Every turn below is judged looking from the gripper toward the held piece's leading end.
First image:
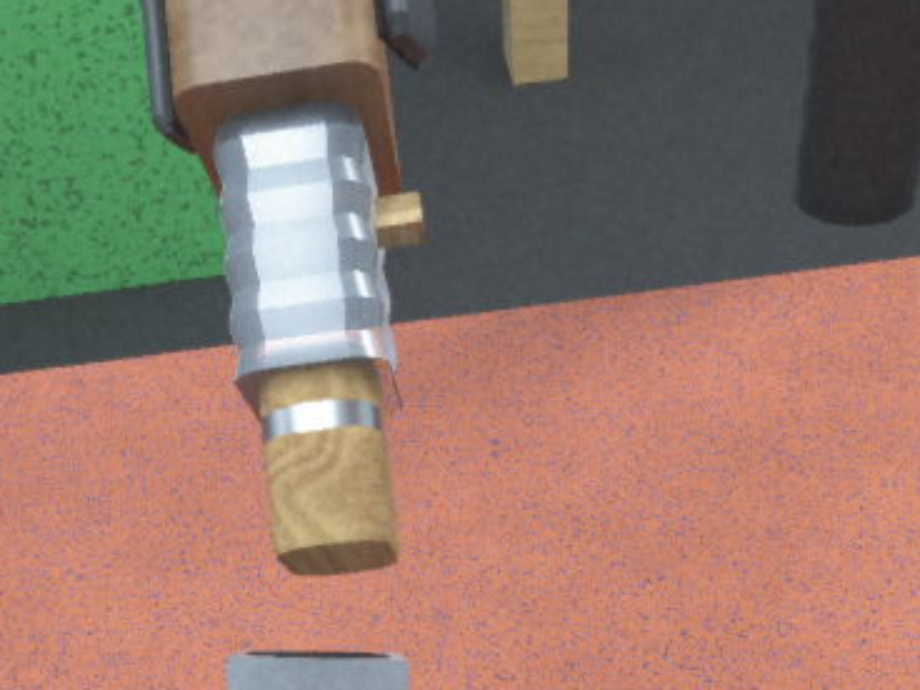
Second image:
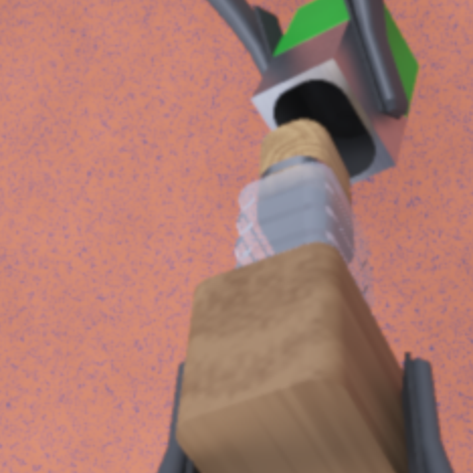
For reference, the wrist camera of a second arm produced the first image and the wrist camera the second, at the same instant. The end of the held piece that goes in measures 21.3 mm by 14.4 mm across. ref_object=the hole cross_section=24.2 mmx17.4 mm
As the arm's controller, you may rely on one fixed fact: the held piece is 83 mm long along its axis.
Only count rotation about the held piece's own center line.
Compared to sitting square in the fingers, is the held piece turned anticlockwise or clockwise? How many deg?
24° anticlockwise
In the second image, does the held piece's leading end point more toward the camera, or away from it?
away
